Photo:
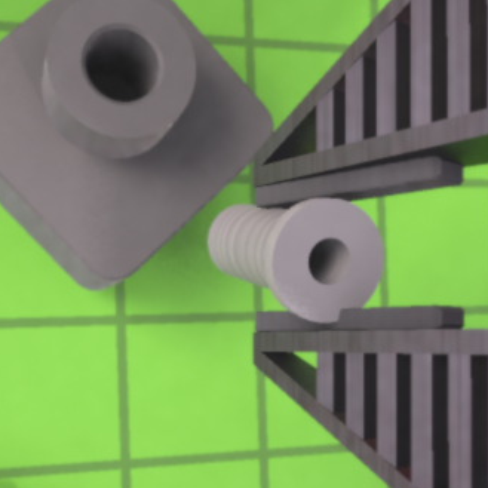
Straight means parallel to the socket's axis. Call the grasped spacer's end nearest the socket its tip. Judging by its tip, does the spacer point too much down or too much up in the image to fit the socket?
up

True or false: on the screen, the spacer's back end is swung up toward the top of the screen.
False

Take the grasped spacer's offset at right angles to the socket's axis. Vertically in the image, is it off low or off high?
Low

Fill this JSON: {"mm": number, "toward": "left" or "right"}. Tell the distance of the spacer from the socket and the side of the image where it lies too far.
{"mm": 12.3, "toward": "right"}

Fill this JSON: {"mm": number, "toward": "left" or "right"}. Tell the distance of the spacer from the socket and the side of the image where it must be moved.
{"mm": 12.3, "toward": "left"}

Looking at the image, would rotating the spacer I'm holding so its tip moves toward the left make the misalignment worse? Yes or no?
Yes
